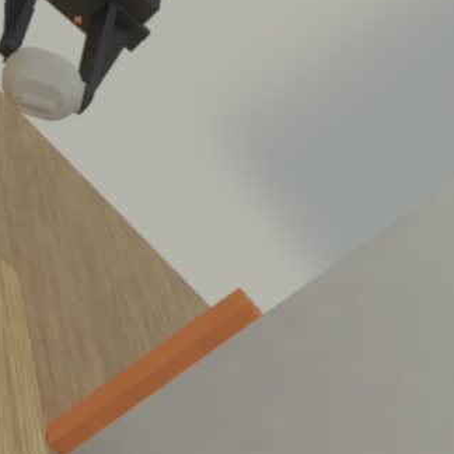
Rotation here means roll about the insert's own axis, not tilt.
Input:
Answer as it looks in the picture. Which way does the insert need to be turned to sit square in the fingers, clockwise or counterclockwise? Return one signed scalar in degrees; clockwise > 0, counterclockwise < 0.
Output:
25
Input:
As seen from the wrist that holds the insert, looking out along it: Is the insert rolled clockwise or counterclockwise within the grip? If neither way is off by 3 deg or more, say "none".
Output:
Clockwise
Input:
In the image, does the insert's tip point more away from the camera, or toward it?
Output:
Toward
